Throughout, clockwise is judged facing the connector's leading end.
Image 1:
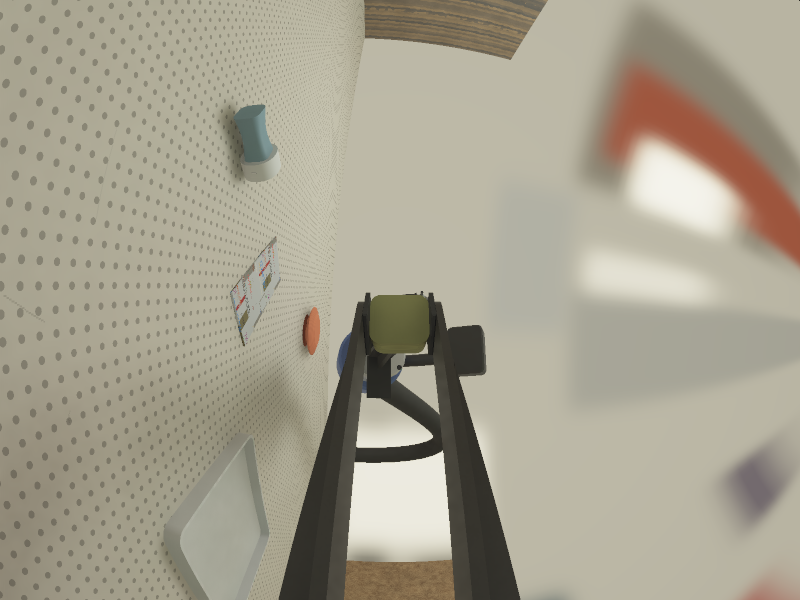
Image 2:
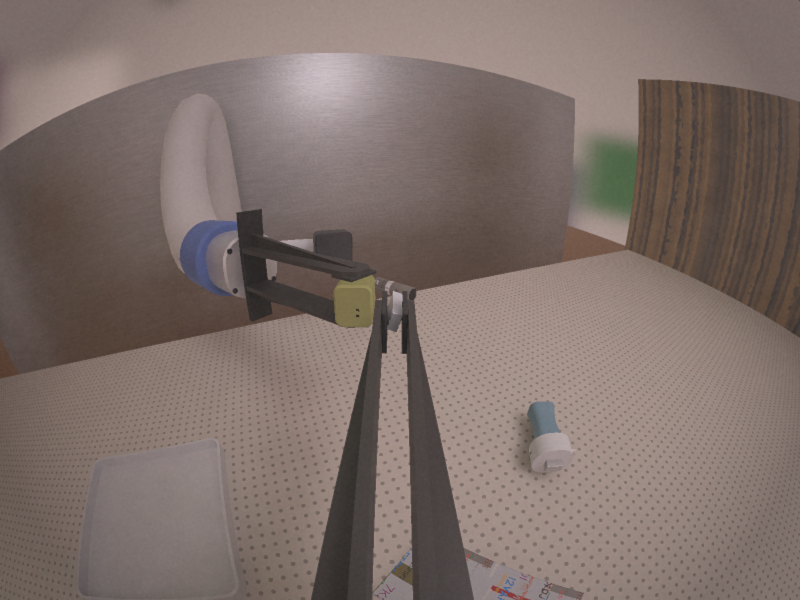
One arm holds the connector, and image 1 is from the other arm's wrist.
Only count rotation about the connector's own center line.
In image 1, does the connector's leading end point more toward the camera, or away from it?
toward

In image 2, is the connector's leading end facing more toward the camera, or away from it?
away
